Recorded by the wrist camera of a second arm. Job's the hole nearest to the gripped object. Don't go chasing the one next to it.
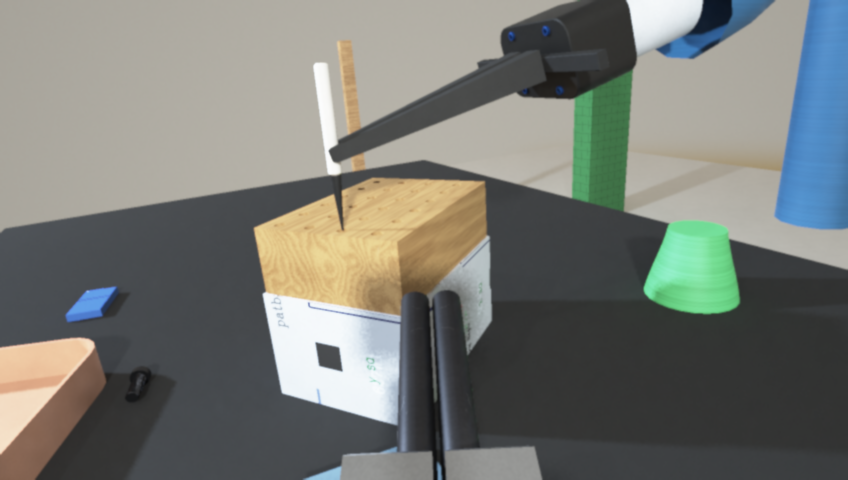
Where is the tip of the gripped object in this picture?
(342, 230)
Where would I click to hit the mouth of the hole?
(342, 230)
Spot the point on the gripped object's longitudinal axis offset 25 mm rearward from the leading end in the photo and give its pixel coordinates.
(336, 184)
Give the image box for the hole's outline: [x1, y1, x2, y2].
[336, 228, 348, 232]
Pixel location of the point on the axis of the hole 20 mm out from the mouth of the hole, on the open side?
(337, 194)
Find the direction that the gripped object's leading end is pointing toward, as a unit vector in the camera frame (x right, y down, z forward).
[0.07, 0.94, 0.32]
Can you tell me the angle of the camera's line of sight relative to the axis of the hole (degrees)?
73
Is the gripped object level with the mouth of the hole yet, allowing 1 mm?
yes
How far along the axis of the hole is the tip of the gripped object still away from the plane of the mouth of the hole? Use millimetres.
0.2 mm
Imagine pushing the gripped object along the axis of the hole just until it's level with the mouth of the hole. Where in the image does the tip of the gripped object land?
(342, 230)
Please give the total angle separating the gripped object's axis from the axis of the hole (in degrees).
0
